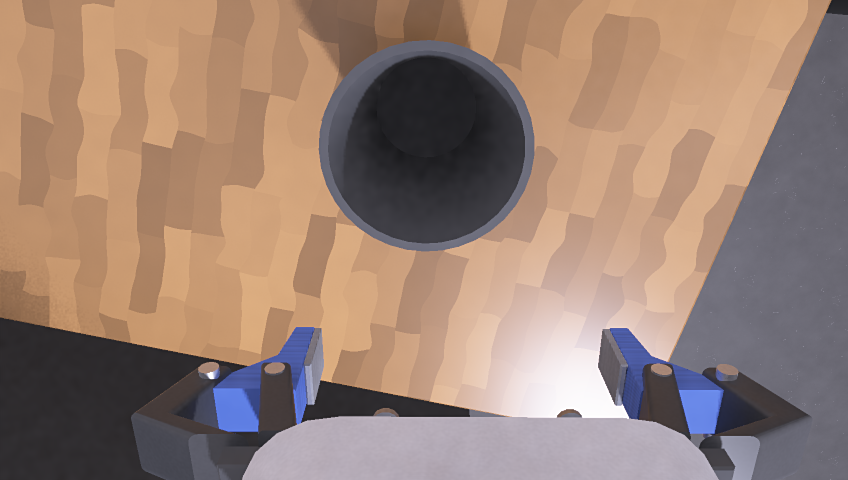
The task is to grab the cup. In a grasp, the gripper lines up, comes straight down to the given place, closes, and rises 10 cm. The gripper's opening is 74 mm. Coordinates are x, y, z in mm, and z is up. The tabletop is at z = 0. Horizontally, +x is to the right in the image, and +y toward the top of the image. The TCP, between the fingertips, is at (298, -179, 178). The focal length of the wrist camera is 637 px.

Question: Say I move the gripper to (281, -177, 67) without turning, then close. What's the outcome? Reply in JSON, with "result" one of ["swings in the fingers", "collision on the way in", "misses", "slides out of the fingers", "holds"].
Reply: {"result": "collision on the way in"}

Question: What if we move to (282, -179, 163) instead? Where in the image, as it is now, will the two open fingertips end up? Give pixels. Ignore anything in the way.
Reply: (275, 318) and (531, 319)

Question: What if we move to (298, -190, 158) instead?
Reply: (334, 343) and (579, 344)

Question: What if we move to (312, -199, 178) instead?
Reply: (377, 409) and (641, 410)

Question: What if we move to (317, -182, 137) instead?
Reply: (399, 288) and (624, 289)

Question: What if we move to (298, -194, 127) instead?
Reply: (346, 307) and (557, 307)

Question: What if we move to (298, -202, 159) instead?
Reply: (336, 377) and (576, 378)
